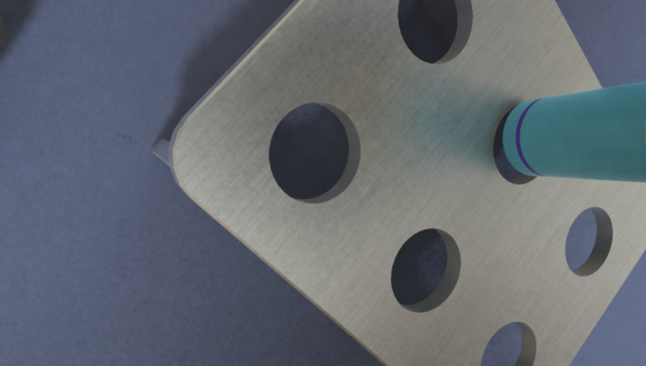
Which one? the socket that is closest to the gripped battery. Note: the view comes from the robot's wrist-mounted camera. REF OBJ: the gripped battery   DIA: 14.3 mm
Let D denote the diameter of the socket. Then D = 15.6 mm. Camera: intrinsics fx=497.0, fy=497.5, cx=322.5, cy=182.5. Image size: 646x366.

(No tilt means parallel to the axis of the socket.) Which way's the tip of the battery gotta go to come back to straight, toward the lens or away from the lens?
Toward
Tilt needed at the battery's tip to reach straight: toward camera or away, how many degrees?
Toward, 9°
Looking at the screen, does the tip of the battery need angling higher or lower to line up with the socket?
Higher
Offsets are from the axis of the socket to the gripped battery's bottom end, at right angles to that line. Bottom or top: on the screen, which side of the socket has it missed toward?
top
